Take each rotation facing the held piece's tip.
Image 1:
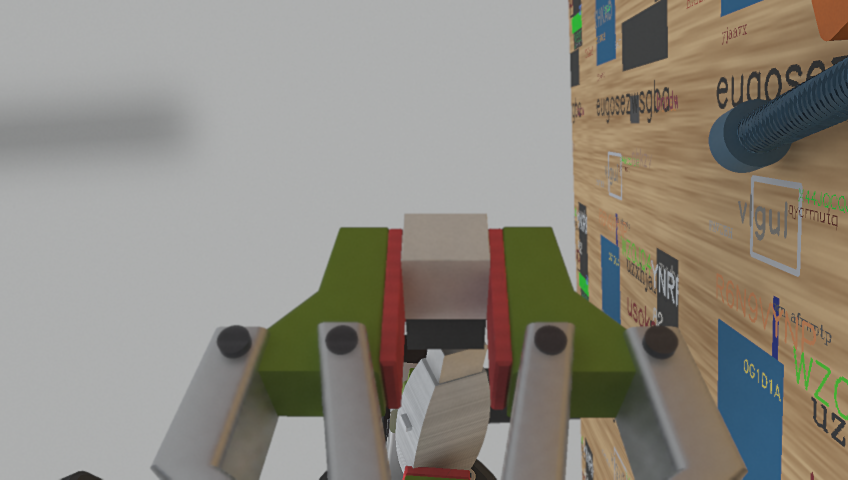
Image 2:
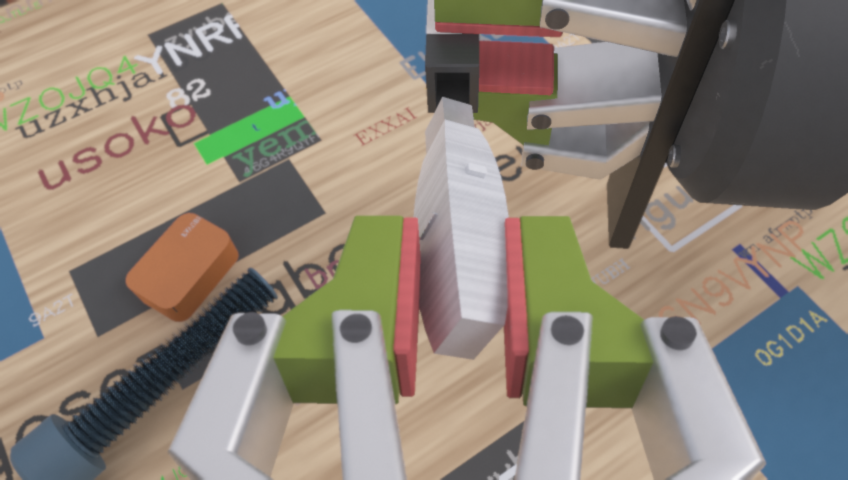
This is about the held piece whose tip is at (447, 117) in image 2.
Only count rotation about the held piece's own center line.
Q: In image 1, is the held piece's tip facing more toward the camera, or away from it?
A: Toward
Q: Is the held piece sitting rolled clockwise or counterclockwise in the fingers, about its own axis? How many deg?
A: Counterclockwise, 24 deg
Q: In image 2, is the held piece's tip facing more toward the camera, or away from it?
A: Away
